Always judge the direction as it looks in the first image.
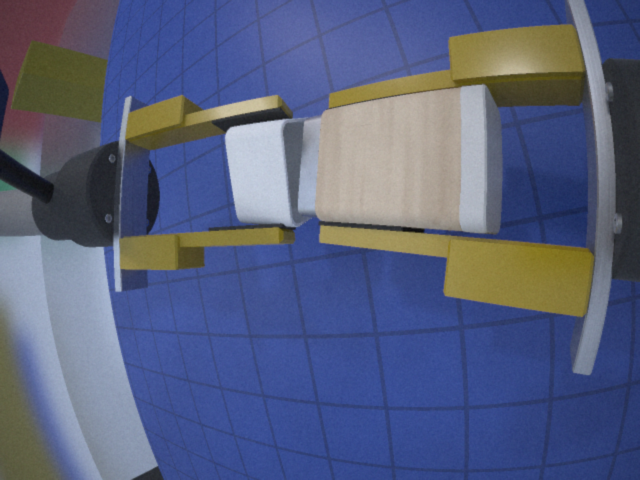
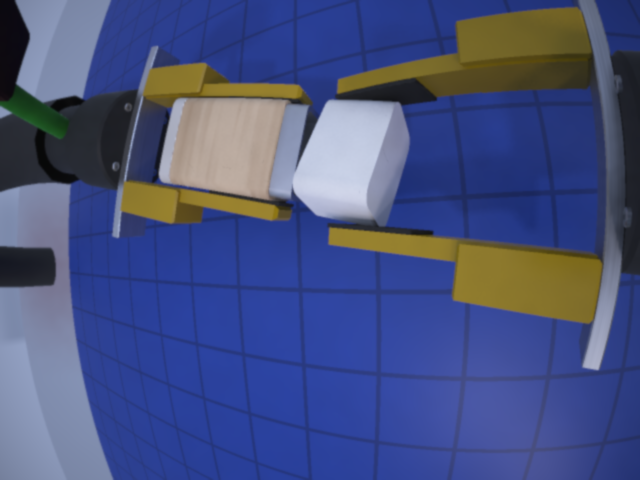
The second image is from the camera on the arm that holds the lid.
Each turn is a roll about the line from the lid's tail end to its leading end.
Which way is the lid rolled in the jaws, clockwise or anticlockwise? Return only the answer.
anticlockwise
